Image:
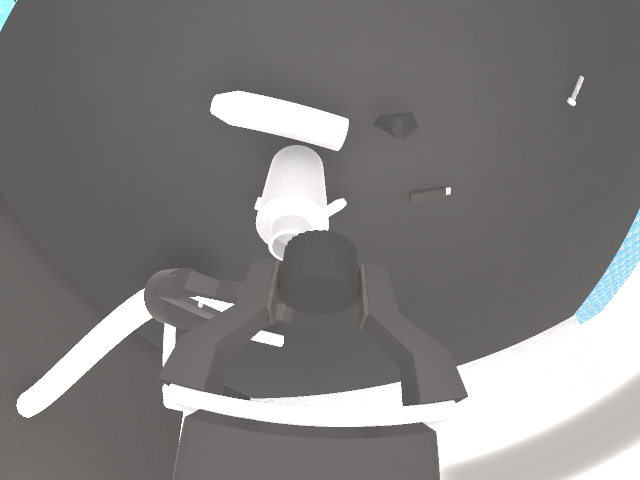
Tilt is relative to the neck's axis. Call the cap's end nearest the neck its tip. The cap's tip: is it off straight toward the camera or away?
Toward, by 6°.
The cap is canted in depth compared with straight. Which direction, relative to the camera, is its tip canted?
Toward the camera
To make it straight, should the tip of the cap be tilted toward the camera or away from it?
The tip should be tilted 6° away from the camera.
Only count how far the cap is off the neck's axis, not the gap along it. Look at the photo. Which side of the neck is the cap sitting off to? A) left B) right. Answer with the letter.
B
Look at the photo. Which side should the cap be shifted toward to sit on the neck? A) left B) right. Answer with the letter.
A
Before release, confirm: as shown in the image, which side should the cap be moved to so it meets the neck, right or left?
Left
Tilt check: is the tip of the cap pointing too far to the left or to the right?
right
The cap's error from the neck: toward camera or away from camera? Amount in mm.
Toward camera, 19 mm.
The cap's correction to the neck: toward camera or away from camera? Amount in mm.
Away from camera, 19 mm.
